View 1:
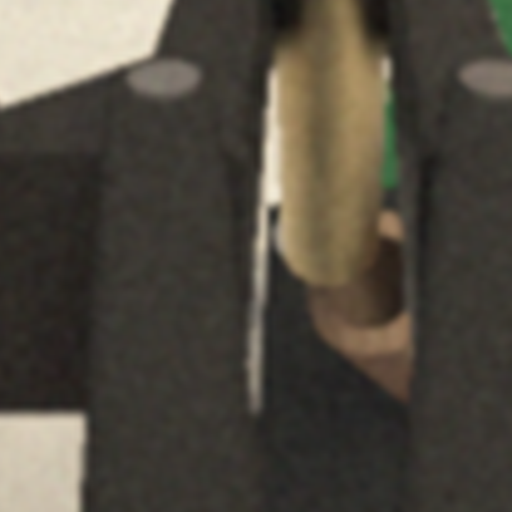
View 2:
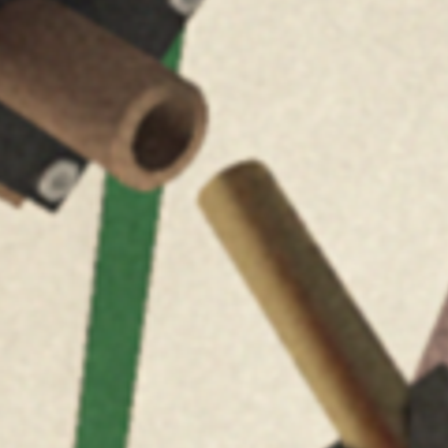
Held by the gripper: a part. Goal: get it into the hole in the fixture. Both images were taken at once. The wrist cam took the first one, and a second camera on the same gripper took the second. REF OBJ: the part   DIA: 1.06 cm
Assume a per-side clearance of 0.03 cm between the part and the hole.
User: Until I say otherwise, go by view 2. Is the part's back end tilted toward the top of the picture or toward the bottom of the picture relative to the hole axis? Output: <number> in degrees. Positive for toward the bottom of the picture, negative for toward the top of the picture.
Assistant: 22
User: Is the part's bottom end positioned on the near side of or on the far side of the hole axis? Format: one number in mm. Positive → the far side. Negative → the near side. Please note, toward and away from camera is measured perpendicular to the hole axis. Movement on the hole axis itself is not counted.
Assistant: 0
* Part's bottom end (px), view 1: (330, 239)
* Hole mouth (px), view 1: (372, 281)
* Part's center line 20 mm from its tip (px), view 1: (330, 144)
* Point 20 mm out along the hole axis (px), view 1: (305, 220)
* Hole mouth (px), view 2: (164, 135)
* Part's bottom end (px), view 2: (233, 186)
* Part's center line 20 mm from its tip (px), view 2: (308, 306)
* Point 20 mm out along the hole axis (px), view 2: (264, 199)
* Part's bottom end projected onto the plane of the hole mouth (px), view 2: (158, 139)
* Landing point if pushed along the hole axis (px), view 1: (379, 284)
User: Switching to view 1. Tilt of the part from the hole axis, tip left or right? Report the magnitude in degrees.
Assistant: 22° left
